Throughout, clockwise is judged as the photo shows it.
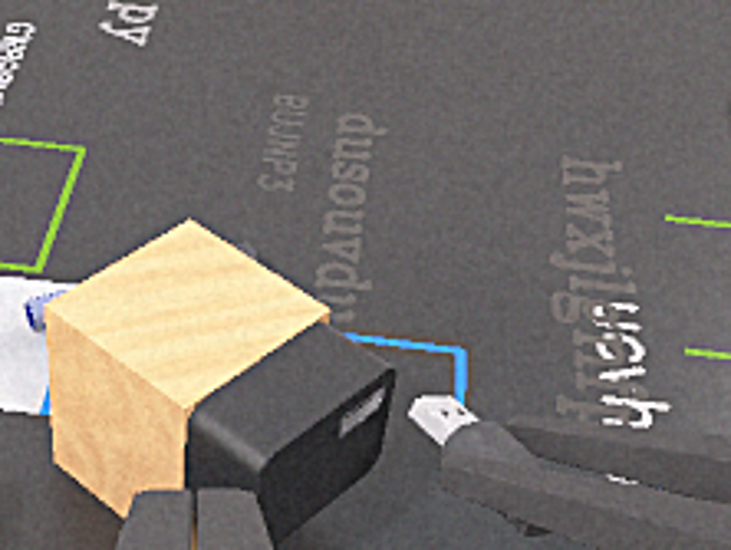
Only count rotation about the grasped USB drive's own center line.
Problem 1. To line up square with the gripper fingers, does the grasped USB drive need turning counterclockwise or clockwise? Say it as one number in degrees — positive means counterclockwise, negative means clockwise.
14
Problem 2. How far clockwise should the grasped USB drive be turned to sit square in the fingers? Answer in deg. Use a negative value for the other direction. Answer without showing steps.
-14
